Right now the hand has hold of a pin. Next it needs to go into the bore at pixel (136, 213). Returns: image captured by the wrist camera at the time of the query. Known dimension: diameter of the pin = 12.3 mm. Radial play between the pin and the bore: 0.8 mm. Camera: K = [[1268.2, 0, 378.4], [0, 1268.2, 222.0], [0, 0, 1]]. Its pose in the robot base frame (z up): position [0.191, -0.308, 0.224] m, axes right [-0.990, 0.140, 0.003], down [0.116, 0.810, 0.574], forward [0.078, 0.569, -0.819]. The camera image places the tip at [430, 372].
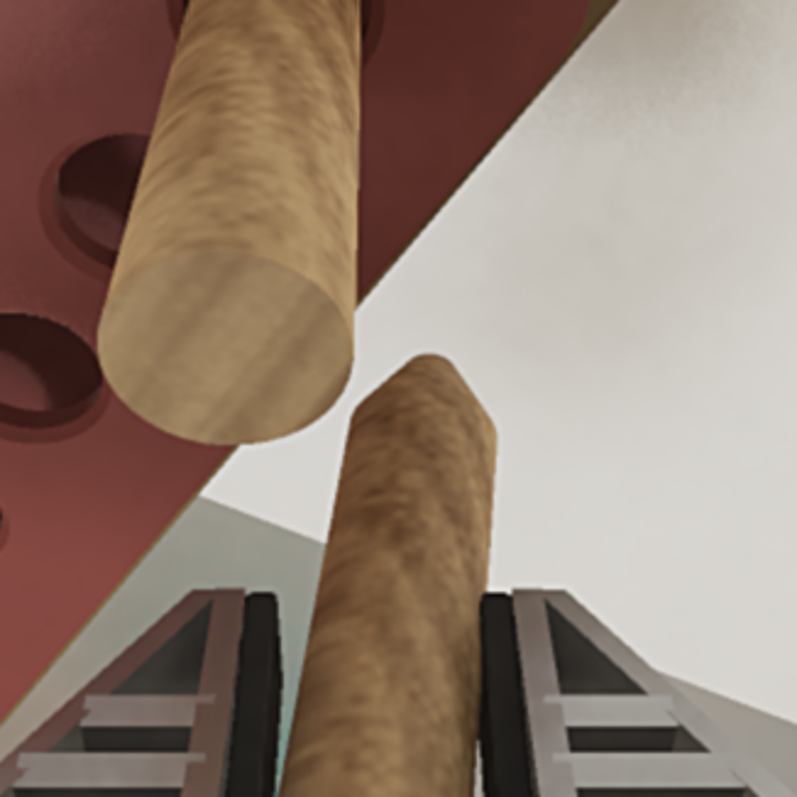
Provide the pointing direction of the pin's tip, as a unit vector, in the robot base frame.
[-0.13, -0.04, -0.99]
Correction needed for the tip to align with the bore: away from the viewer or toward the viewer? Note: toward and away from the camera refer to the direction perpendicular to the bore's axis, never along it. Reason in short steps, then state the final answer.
Tip at [430, 372], bore at [136, 213]
Gap along the axis ≈ 1.9 mm
Pushed straight in, it lands at [430, 358]
Its miss has a component of 118.7 px away from the viewer
Scale that way ≈ 9.36 px/mm
Offset = 118.7 / 9.36 = 12.7 mm
=> toward
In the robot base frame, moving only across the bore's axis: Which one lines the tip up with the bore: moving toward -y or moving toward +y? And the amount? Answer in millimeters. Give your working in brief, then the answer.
Move to the right ≈ -25.6 mm, along [-0.97, 0.25, 0.00]
Move away from the viewer ≈ -12.7 mm, along [0.25, 0.97, 0.00]
y: -25.6 × 0.25 + -12.7 × 0.97 = -18.7 mm
=> 18.7 mm -y
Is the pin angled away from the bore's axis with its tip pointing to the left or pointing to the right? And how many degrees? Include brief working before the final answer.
Tip at [430, 372]
30 mm back along its center line: [390, 684]
If it were straight, that would be at [447, 672]
The difference has a component of 52.4 px to the left
At about 14.73 px/mm, that's 52.4 / 14.73 = 3.6 mm
Its rear end leans asin(3.6 / 30) = 7° that way, so its tip points to the right
=> 7° right
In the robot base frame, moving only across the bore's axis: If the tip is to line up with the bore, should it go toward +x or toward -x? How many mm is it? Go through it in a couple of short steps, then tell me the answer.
Move to the right ≈ -25.6 mm, along [-0.97, 0.25, 0.00]
Move away from the viewer ≈ -12.7 mm, along [0.25, 0.97, 0.00]
x: -25.6 × -0.97 + -12.7 × 0.25 = 21.7 mm
=> 21.7 mm +x
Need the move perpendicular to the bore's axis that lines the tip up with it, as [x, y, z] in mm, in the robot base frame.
[21.6, -18.6, 0.0]
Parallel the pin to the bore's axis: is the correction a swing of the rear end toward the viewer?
yes
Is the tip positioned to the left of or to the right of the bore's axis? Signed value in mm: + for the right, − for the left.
25.6
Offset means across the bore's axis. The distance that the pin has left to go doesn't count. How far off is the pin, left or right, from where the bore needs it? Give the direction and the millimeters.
25.6 mm right
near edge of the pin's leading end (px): [434, 353]
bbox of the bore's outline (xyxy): [50, 140, 221, 281]
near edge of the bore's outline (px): [136, 140]
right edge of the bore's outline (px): [222, 221]
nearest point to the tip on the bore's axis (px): [133, 226]
